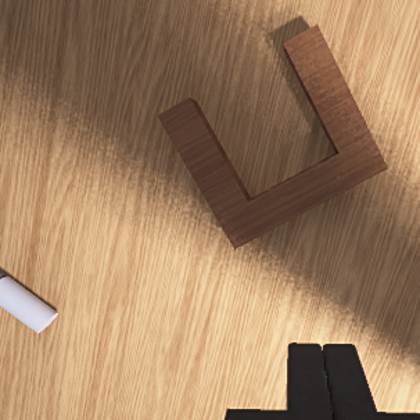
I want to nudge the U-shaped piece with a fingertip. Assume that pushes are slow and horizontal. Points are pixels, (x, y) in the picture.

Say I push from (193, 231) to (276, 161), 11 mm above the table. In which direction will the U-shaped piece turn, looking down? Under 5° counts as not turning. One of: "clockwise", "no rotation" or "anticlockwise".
no rotation
